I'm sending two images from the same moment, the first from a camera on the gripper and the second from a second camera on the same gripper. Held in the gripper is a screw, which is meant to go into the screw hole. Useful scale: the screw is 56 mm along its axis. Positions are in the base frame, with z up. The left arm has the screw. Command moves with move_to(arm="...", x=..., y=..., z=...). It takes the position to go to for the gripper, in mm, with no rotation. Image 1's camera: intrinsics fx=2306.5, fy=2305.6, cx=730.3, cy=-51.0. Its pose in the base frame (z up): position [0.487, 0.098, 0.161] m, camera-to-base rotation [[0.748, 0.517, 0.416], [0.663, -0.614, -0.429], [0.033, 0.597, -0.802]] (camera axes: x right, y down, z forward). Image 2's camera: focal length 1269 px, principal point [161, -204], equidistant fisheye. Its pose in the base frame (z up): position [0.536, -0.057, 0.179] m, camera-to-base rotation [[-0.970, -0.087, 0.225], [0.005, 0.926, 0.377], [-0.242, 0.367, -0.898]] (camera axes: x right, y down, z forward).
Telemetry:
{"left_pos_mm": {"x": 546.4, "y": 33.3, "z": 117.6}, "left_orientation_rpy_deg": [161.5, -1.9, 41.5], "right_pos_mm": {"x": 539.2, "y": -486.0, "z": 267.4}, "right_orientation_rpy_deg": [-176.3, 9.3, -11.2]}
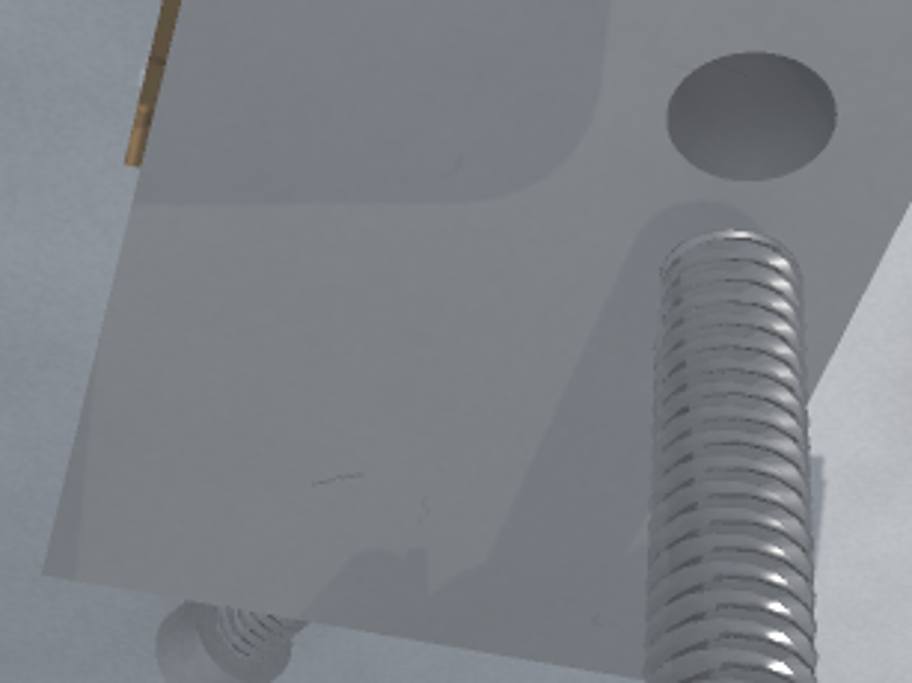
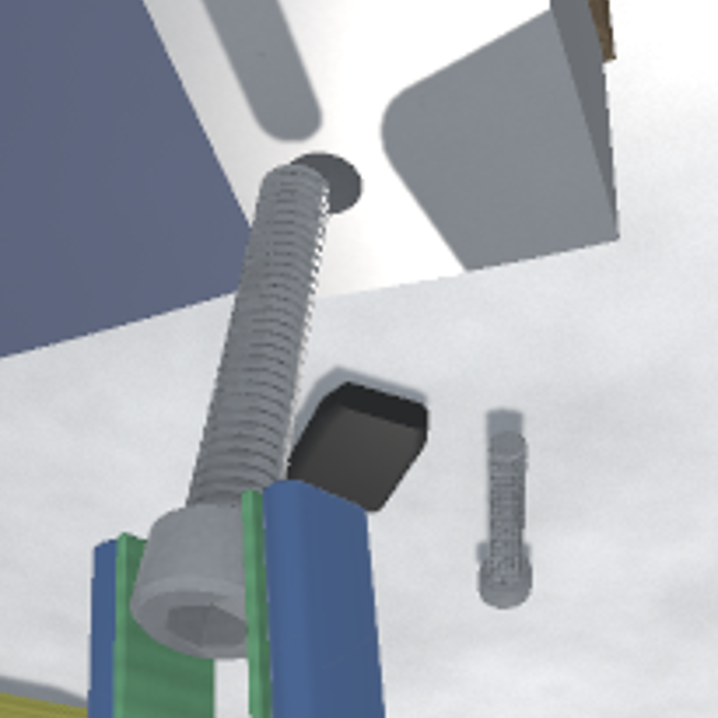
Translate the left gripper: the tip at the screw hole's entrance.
move_to(arm="left", x=544.1, y=38.0, z=110.4)
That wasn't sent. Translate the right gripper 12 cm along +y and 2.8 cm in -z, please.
move_to(arm="right", x=539.2, y=-366.0, z=239.4)
